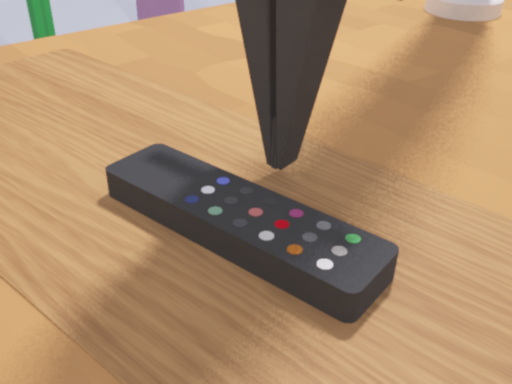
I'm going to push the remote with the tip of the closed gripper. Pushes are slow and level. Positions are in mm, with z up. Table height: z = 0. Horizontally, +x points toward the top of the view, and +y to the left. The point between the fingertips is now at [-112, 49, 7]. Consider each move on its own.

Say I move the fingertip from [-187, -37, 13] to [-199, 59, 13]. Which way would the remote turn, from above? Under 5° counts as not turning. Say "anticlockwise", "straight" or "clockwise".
clockwise

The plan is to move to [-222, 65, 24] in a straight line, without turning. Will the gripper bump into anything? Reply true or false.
true

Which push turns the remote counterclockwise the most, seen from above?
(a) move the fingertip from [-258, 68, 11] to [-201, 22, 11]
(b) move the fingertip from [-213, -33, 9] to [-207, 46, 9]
(a)

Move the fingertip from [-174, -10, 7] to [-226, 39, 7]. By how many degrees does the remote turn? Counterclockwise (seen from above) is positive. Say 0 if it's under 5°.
-28

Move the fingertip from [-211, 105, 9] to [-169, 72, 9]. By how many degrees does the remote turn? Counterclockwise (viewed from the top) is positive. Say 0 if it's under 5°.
0

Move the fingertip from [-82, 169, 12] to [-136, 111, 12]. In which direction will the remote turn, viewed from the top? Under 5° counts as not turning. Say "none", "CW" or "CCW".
none

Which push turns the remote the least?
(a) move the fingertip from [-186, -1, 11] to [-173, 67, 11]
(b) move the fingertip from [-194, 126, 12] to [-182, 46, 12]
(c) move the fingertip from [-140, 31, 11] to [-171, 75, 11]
(c)
